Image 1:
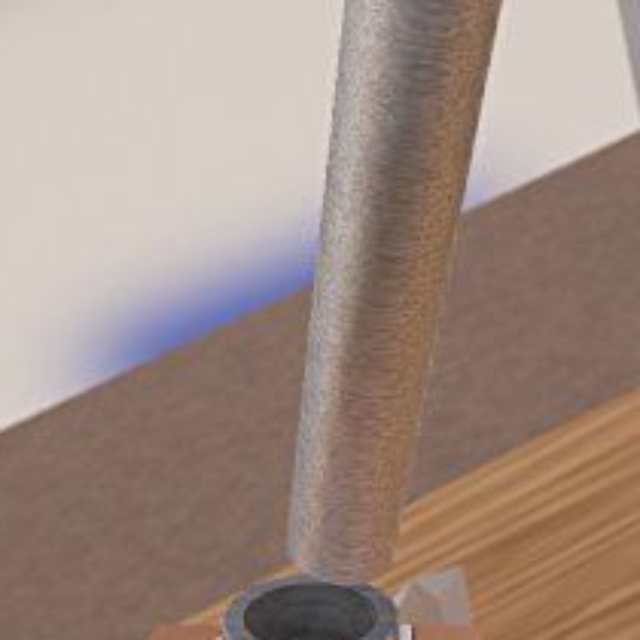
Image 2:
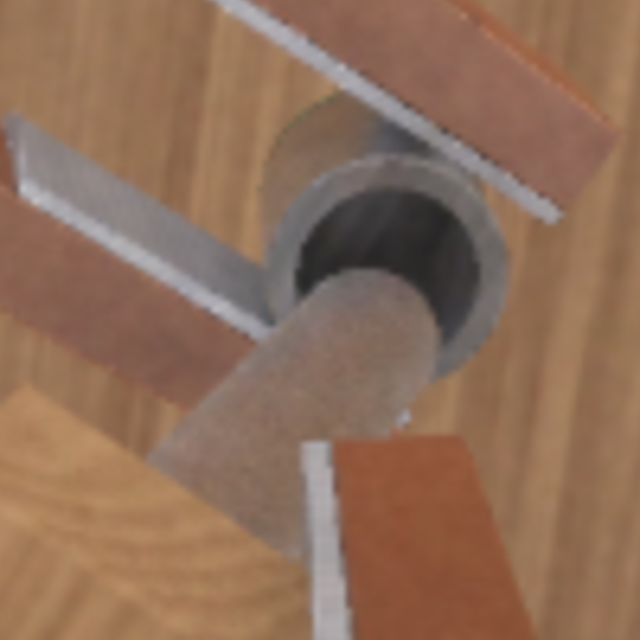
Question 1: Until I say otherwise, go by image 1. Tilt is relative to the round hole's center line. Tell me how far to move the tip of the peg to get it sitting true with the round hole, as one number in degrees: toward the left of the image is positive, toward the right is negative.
-7°
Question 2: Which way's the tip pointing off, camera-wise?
Away from the camera.
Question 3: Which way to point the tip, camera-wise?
Toward the camera.
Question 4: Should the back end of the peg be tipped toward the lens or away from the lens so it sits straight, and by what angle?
Away from the lens, 14°
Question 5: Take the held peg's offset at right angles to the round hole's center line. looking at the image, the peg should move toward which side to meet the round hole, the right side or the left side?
the left side
